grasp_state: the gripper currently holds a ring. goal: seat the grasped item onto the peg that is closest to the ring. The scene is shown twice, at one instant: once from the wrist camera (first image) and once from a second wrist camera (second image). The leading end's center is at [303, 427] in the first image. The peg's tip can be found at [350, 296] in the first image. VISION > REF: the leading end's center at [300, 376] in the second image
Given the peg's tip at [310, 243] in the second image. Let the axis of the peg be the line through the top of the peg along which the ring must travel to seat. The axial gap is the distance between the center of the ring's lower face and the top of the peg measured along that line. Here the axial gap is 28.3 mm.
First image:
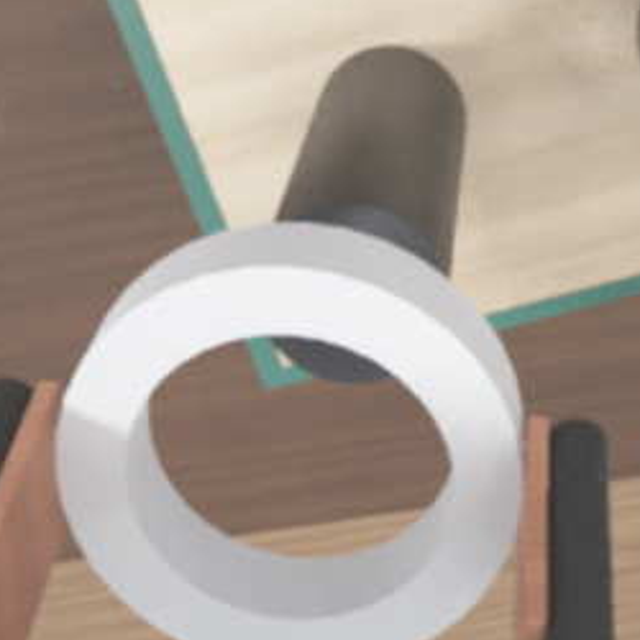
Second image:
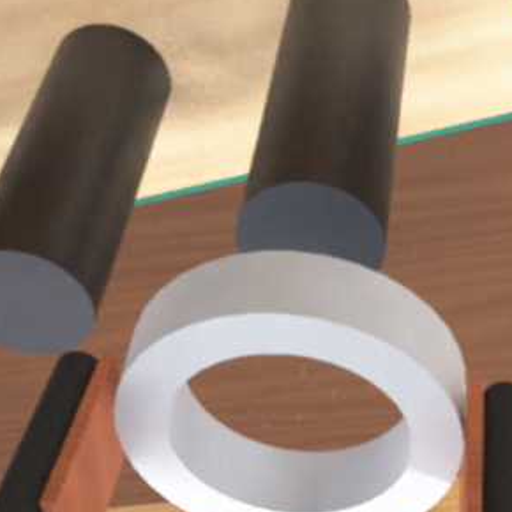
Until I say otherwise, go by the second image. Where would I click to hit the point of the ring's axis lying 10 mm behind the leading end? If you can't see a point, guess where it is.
[290, 434]
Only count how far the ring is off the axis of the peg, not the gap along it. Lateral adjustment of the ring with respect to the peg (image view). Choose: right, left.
Left
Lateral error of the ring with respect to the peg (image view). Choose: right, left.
Right
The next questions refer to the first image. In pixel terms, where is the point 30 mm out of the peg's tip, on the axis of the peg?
[321, 423]
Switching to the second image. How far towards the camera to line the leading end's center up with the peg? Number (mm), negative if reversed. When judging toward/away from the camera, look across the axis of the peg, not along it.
-1.8
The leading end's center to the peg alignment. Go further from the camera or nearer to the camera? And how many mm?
1.8 mm further
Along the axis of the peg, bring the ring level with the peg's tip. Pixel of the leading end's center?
[323, 235]
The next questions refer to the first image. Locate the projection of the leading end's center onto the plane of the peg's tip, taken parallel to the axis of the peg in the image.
[333, 308]
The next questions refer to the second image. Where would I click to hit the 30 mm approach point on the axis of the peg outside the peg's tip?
[284, 393]
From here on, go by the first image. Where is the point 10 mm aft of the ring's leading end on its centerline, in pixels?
[290, 478]
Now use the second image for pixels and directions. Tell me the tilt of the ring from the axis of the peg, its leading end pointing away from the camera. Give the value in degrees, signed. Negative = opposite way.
0
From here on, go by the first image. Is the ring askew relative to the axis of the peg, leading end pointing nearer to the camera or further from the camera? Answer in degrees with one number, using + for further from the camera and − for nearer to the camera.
0
